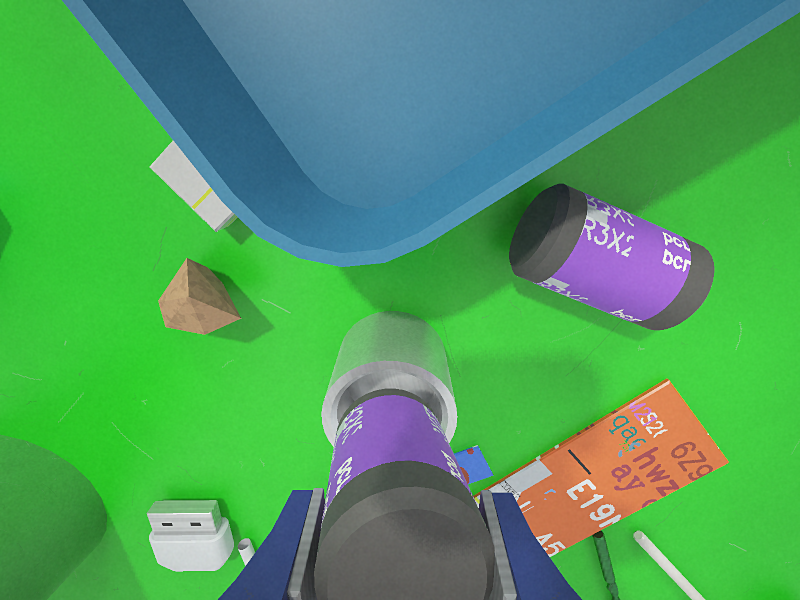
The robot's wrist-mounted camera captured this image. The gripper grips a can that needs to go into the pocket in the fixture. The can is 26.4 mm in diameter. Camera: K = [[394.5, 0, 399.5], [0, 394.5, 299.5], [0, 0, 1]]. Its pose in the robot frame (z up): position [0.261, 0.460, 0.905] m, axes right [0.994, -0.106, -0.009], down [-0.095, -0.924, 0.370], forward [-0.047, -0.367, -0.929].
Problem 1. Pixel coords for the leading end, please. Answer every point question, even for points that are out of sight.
(388, 436)
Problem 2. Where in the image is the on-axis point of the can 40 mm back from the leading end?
(404, 551)
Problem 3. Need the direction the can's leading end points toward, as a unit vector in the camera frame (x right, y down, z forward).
[-0.09, -0.11, 0.99]
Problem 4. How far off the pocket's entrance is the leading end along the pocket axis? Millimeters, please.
6.6 mm
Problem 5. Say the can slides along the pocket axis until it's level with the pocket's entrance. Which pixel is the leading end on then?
(389, 419)
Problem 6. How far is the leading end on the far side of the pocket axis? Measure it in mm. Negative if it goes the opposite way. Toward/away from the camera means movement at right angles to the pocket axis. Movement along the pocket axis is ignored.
-0.1
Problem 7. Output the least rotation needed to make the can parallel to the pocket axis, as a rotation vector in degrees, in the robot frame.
[15, -7, 0]
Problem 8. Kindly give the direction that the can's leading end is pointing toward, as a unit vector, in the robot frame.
[-0.13, -0.26, -0.96]
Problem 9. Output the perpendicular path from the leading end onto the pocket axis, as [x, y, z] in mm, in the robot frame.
[0.0, -0.1, 0.0]
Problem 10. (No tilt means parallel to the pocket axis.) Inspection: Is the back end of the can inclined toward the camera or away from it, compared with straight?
The back end is inclined 16° toward the camera.
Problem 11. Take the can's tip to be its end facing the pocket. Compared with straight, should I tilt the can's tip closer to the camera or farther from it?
Closer to the camera.
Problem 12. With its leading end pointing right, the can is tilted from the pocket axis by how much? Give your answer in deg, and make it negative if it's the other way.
-5
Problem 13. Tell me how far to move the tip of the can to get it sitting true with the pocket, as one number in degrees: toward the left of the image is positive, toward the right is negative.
-5°
